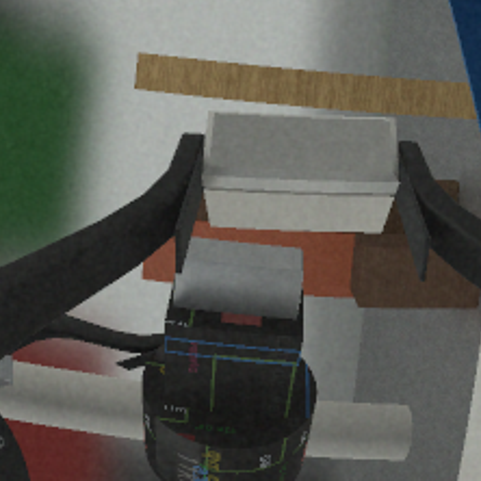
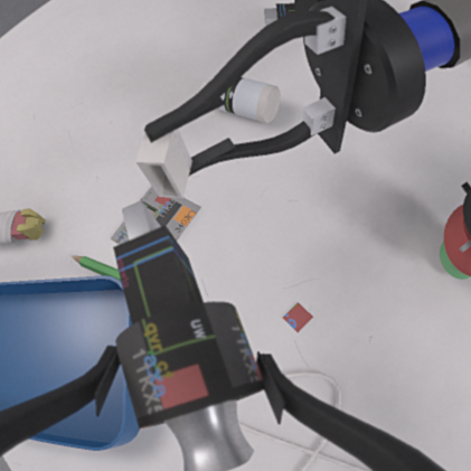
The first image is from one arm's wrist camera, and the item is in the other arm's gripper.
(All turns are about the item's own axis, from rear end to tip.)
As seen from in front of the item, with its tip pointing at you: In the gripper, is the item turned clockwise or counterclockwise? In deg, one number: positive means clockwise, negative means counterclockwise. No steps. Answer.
17.5
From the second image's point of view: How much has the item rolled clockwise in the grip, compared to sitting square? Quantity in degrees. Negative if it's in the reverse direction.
-17.5
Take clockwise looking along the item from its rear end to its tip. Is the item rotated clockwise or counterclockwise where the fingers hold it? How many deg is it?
counterclockwise, 17.5°
